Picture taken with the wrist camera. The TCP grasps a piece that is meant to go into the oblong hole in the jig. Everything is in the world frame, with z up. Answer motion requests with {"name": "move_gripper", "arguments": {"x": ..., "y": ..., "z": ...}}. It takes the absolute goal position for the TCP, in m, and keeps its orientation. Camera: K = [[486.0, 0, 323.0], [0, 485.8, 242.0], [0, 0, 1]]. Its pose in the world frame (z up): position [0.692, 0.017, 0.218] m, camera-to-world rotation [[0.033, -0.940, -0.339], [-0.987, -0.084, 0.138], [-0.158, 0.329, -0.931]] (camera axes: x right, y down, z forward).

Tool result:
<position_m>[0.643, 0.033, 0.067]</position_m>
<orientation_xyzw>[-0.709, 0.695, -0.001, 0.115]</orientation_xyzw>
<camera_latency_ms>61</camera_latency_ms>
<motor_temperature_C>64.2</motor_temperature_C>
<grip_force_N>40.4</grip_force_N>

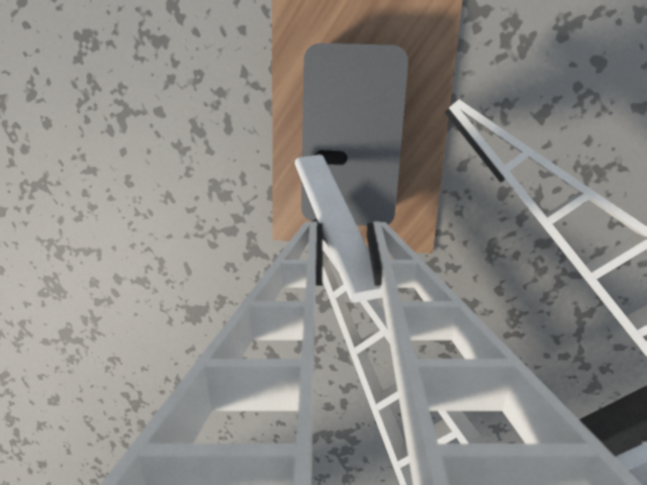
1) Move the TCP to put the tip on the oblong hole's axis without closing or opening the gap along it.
{"name": "move_gripper", "arguments": {"x": 0.644, "y": 0.025, "z": 0.067}}
